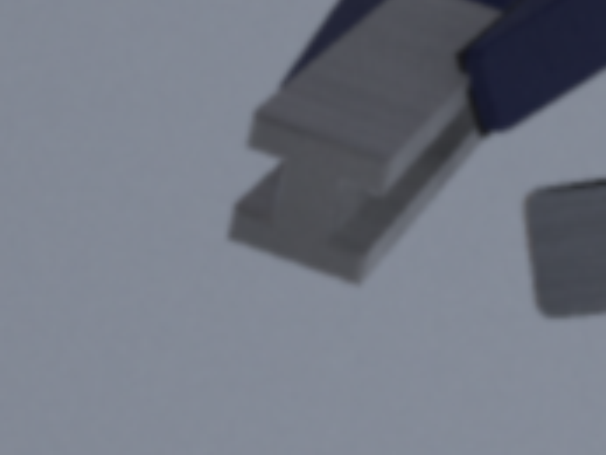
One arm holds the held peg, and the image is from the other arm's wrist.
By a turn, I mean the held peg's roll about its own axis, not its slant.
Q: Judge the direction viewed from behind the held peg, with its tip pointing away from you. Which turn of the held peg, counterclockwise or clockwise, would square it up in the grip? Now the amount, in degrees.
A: clockwise, 31 degrees
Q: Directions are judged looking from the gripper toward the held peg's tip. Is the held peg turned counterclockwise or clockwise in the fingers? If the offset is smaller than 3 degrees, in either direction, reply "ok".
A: counterclockwise
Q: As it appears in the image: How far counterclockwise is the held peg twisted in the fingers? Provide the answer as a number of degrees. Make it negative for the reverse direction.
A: -31
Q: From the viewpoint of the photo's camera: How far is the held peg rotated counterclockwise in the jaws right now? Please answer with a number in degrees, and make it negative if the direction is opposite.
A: -31
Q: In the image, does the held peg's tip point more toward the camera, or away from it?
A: toward
